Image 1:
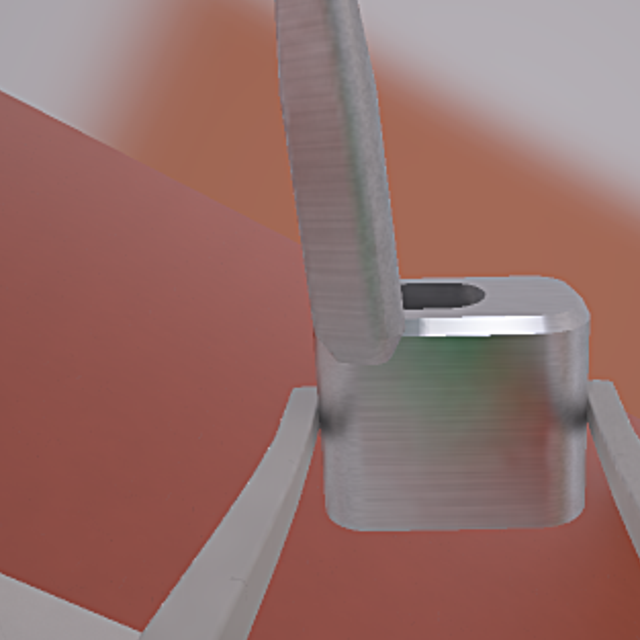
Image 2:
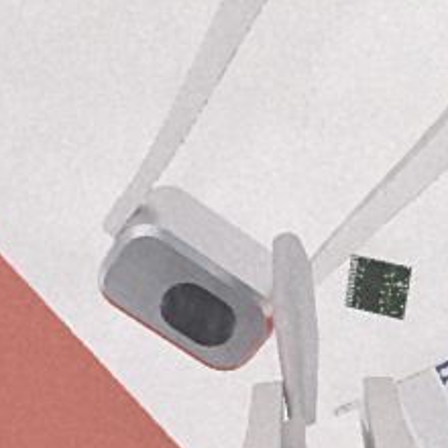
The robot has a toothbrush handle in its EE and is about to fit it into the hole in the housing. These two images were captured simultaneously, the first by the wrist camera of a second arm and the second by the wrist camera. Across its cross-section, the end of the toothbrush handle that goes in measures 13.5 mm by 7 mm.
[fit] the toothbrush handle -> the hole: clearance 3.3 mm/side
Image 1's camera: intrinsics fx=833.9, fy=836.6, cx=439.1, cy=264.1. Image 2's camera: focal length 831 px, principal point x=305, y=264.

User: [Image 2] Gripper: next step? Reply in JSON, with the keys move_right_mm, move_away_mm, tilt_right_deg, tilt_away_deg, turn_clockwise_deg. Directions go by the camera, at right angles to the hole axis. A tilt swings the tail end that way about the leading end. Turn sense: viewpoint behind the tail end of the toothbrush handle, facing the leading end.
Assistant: {"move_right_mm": -20.4, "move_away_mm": 20.8, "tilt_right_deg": -2, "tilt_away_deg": -6, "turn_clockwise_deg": -31}
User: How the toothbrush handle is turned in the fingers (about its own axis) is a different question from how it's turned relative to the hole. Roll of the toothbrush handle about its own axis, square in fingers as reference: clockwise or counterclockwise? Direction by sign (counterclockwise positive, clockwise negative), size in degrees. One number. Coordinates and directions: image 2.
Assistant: 19
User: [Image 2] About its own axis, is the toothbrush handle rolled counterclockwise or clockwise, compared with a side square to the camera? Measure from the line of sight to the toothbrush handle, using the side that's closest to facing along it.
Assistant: counterclockwise
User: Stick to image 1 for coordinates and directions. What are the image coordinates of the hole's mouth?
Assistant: x=425, y=295
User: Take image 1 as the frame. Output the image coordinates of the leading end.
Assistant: x=363, y=358
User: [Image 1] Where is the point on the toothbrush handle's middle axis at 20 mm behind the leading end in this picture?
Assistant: x=343, y=212
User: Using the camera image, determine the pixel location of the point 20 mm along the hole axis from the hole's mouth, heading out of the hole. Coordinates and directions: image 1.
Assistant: x=421, y=176
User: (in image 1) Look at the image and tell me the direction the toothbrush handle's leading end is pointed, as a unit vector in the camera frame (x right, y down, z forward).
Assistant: [0.11, 0.97, 0.21]
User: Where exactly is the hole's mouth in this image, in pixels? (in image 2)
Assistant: x=198, y=315
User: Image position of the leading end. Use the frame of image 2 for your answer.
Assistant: x=291, y=249
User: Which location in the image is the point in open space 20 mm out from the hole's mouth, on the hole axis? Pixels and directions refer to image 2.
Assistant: x=189, y=352
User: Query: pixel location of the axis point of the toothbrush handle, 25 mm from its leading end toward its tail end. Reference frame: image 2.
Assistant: x=294, y=301
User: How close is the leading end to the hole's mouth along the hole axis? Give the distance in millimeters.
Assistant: 0.6 mm
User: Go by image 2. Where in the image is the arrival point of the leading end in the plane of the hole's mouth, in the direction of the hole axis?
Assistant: x=291, y=248
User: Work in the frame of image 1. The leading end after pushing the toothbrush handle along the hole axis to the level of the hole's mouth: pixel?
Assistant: x=363, y=362
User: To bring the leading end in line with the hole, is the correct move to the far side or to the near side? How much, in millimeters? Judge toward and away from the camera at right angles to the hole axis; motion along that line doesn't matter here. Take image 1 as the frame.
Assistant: far side, 27.5 mm
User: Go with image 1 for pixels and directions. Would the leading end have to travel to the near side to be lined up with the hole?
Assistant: no
